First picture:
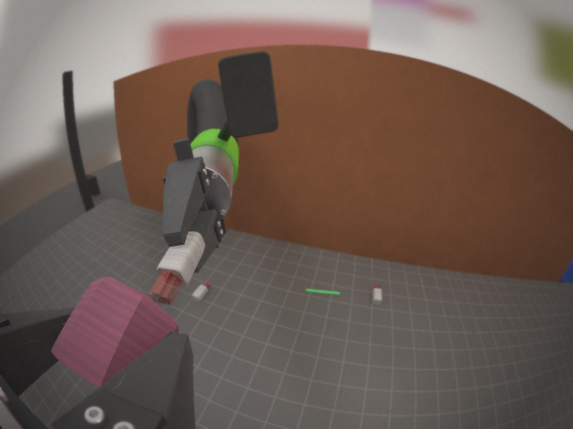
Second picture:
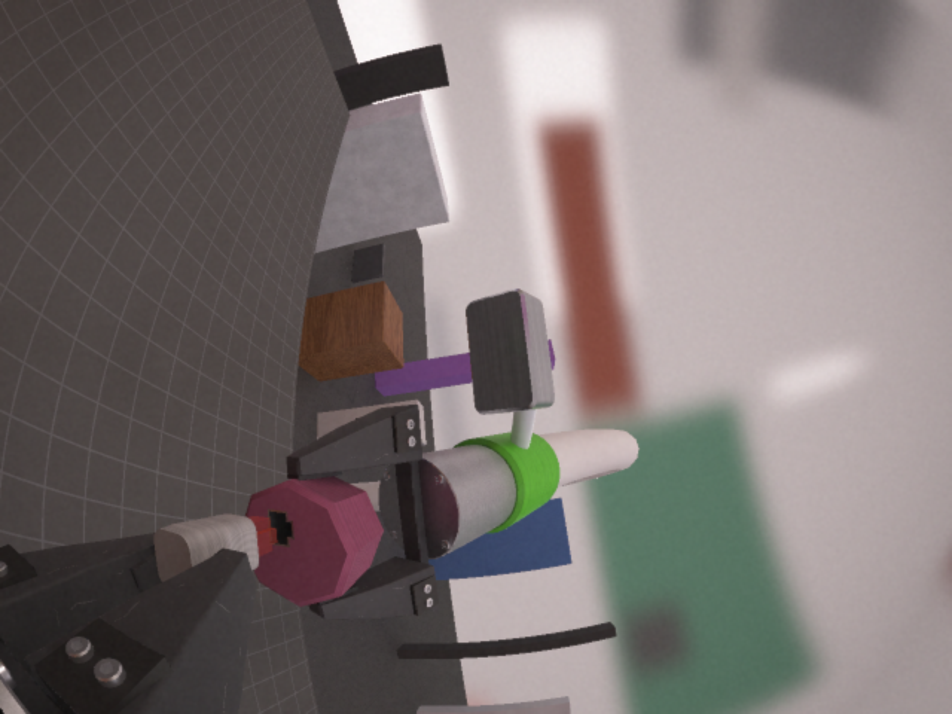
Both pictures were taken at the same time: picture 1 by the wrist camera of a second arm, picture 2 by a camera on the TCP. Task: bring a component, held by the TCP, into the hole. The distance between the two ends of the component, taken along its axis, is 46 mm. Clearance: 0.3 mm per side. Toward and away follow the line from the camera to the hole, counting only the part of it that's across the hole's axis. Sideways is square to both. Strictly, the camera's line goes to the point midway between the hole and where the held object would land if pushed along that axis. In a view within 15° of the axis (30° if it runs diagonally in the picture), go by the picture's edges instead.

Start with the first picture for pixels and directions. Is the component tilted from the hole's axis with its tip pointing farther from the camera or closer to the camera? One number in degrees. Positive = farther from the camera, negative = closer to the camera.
0

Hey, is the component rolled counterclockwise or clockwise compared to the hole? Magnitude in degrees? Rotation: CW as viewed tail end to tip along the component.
0 degrees
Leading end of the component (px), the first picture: (160, 300)
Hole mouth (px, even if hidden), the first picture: (151, 317)
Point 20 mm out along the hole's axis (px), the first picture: (167, 285)
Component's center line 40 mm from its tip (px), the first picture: (188, 246)
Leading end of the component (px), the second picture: (263, 533)
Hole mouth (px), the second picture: (278, 528)
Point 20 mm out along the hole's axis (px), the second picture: (248, 538)
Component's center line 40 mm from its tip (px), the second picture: (187, 558)
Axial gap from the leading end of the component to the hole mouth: 10.5 mm
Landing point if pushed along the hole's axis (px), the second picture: (278, 528)
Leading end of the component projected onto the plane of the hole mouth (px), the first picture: (151, 317)
